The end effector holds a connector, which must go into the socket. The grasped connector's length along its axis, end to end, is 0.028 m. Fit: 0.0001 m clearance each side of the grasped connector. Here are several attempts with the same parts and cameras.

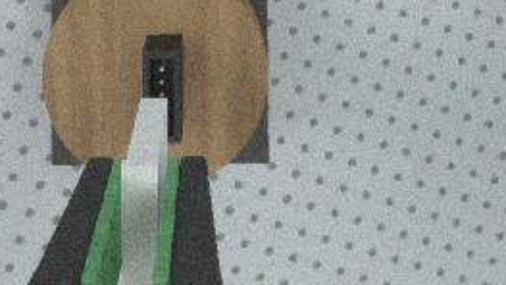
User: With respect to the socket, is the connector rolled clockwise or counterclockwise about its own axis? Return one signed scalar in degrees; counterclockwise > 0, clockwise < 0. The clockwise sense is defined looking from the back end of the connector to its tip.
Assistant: 0
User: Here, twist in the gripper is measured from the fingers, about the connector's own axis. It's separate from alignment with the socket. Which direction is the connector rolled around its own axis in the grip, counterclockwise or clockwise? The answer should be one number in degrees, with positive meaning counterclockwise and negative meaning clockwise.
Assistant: 0
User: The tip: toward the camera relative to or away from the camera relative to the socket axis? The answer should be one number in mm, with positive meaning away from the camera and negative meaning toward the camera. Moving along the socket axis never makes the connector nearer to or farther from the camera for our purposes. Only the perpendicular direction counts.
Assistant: 0.0

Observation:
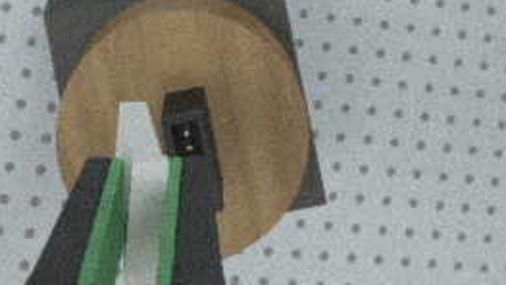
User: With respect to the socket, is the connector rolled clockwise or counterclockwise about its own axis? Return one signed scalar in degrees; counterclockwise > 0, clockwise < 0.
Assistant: -16
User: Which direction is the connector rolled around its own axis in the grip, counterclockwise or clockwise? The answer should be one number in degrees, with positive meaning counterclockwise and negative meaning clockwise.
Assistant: -5
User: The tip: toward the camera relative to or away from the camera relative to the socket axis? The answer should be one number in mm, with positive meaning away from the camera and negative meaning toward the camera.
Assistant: -3.5

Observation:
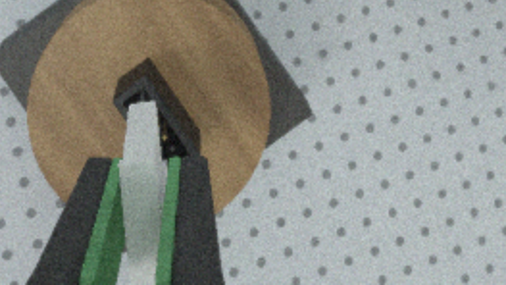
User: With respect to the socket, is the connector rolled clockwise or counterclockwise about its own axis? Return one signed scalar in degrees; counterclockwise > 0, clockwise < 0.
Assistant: -29
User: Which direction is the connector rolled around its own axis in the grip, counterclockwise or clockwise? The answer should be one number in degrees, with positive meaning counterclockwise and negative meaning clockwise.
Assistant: 6
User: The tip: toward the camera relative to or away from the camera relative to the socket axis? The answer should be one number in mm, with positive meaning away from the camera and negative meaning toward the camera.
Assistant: -0.5

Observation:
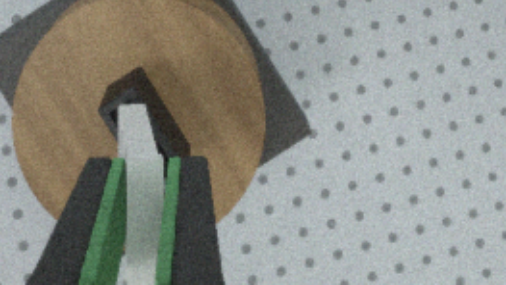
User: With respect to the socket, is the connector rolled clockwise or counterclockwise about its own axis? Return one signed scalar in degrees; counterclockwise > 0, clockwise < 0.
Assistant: -32
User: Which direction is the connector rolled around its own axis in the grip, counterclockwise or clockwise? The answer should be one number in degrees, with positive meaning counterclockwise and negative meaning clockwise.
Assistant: 0

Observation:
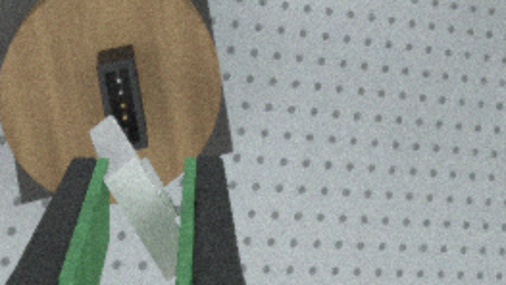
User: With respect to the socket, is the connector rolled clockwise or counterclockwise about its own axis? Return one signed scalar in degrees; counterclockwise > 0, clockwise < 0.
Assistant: 22
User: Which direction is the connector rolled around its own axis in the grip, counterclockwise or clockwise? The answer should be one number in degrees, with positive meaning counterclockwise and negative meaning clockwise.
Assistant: 33
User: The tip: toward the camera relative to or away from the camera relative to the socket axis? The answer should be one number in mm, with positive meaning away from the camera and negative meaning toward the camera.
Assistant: 0.0

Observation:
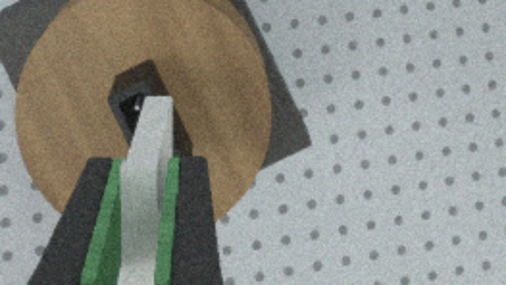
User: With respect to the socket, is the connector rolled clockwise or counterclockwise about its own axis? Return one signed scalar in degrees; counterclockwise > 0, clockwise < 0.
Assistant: -25
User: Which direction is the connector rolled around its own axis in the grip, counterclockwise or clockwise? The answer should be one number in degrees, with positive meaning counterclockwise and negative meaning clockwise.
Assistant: 0

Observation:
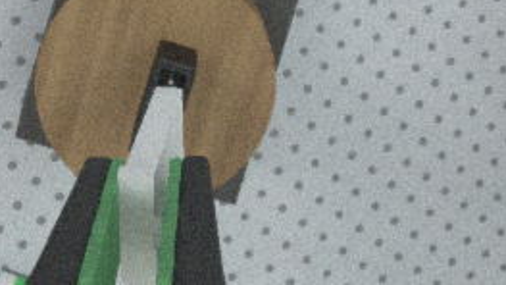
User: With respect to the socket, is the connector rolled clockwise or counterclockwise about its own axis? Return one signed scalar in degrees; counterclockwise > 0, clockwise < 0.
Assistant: 18
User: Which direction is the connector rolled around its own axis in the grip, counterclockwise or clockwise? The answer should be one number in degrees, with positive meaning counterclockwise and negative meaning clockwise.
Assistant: 0
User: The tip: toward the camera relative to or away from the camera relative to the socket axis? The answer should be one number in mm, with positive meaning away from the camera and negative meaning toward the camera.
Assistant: -1.5

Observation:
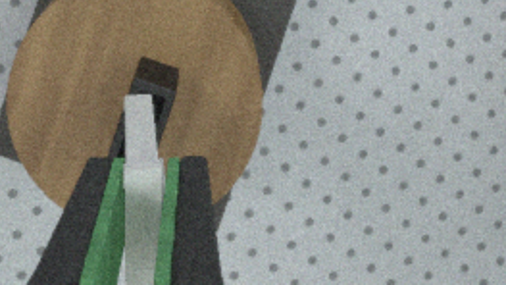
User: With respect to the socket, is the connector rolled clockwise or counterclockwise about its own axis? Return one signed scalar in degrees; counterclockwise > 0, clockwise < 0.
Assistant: 19
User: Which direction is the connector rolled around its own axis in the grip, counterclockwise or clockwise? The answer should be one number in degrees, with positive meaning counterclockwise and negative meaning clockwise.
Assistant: 0
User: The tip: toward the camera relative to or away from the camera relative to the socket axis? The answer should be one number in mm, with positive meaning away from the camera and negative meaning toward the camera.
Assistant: 0.0
